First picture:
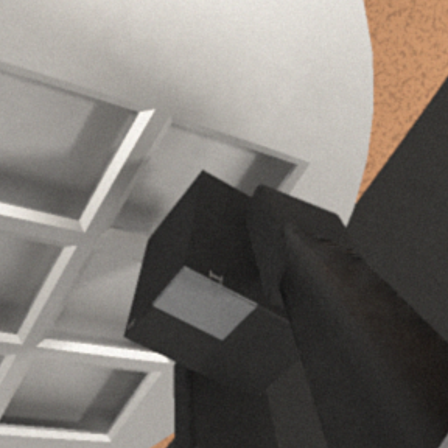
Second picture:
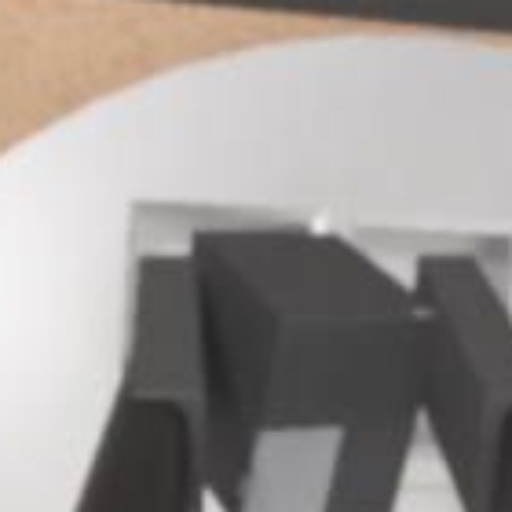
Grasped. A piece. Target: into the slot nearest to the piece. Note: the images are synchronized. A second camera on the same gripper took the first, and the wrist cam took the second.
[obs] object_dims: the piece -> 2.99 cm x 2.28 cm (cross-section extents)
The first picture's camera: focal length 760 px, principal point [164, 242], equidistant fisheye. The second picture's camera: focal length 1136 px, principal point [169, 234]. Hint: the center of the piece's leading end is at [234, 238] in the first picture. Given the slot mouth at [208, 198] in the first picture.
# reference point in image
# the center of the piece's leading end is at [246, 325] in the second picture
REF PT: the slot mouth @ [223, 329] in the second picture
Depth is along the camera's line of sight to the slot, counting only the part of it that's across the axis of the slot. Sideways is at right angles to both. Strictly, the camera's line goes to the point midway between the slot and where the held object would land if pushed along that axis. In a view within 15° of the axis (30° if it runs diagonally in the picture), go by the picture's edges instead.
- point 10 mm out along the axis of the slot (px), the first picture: [224, 226]
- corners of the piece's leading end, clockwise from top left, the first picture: [202, 168], [323, 237], [262, 299], [148, 238]
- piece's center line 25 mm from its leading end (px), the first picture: [224, 324]
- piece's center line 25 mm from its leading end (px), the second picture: [327, 411]
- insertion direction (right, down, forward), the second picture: [-0.19, 0.05, 0.98]
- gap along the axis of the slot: 13.6 mm
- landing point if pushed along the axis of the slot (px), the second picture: [224, 322]
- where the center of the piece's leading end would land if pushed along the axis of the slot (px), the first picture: [211, 199]

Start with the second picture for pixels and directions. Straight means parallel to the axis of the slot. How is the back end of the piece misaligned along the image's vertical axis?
Tilted down

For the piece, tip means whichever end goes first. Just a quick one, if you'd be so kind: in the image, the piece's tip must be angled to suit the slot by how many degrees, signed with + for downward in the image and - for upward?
+24°

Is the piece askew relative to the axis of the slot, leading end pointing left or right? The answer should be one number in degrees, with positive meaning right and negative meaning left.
-11

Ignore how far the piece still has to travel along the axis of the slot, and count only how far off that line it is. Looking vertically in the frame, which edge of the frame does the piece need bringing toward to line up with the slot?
The bottom edge

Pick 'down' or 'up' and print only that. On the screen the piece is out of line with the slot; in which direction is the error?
up
